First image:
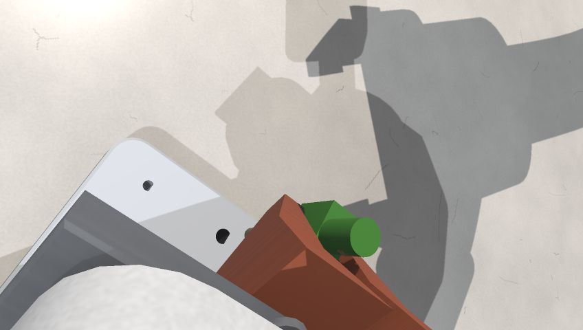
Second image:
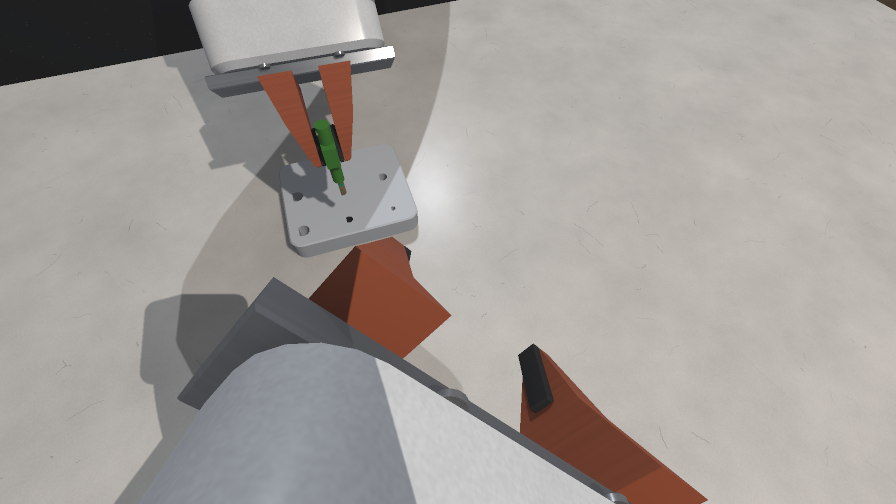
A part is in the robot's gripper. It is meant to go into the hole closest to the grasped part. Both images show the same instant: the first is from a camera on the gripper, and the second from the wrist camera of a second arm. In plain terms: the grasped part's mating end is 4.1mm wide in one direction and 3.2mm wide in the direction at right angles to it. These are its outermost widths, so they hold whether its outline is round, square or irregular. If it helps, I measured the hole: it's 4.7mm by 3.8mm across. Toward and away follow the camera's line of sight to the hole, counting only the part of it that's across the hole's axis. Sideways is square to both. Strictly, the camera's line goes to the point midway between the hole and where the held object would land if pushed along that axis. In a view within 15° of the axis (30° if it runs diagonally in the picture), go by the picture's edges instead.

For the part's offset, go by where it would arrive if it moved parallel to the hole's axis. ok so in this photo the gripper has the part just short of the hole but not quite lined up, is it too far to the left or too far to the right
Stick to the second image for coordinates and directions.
too far to the right
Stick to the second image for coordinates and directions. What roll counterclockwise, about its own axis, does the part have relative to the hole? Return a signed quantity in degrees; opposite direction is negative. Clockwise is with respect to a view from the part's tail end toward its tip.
0
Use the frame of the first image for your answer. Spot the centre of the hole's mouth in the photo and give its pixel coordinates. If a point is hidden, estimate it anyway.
(223, 236)
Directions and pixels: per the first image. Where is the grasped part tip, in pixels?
(251, 235)
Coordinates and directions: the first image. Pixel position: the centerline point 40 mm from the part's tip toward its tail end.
(335, 236)
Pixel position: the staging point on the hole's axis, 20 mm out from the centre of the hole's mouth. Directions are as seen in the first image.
(248, 236)
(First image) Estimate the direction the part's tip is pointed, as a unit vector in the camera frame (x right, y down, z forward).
[-0.49, 0.13, 0.86]
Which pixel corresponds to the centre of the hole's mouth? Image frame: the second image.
(348, 219)
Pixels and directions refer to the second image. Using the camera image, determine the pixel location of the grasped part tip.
(343, 192)
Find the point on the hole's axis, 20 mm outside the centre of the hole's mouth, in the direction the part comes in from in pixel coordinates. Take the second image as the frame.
(342, 199)
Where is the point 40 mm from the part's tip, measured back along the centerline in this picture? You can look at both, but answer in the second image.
(326, 139)
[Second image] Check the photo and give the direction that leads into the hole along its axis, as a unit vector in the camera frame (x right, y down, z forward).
[-0.03, 0.52, 0.85]
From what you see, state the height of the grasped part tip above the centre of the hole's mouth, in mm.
25 mm
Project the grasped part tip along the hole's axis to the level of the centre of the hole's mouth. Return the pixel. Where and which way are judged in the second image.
(351, 218)
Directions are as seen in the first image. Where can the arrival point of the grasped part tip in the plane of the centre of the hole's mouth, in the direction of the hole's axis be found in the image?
(218, 234)
